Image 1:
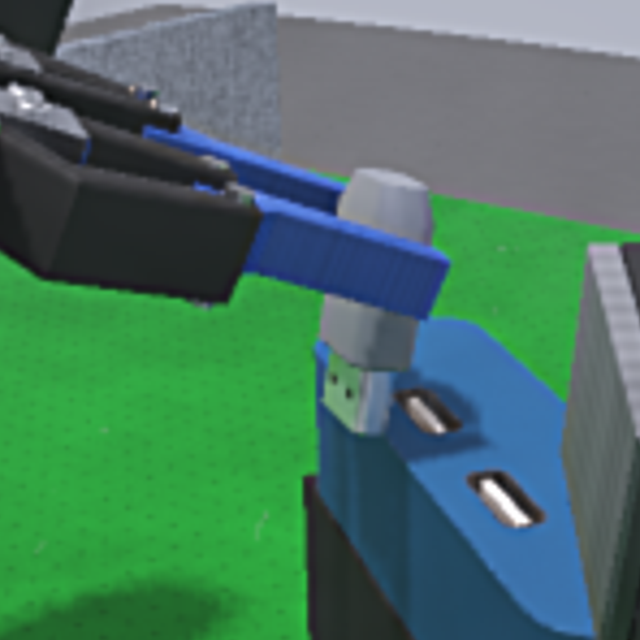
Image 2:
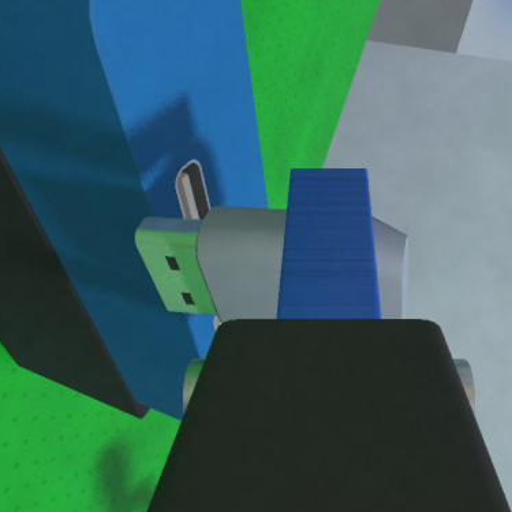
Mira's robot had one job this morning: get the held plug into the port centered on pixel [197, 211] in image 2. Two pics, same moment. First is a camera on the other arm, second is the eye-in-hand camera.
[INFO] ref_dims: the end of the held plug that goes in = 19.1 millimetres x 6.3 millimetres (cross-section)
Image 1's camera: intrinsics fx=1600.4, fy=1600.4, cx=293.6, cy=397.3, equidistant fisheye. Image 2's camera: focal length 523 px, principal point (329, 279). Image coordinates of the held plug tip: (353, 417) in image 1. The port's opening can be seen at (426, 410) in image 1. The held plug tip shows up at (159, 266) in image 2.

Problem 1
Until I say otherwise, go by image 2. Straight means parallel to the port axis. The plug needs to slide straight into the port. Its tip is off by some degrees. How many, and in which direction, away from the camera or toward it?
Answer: 5 degrees, toward the camera.
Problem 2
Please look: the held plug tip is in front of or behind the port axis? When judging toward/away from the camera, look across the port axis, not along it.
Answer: In front
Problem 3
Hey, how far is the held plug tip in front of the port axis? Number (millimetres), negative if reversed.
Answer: +8.4
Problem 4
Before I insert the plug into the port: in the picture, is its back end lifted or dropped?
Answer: Lifted
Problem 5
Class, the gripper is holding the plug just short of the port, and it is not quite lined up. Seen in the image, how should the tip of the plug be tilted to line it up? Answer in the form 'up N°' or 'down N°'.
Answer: up 12°
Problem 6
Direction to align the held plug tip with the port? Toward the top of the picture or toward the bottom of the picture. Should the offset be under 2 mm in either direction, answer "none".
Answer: Up
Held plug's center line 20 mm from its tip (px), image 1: (371, 306)
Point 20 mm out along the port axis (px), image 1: (426, 304)
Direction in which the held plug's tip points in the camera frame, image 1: [-0.14, 0.95, 0.27]
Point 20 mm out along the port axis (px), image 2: (291, 237)
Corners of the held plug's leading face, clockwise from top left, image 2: (147, 210), (182, 290), (169, 315), (130, 236)
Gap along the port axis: 1.3 mm
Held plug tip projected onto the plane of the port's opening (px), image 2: (153, 264)
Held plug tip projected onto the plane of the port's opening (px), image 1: (353, 424)
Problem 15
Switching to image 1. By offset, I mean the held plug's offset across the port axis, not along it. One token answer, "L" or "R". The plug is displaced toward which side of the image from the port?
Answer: L
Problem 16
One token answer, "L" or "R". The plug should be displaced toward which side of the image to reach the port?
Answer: R
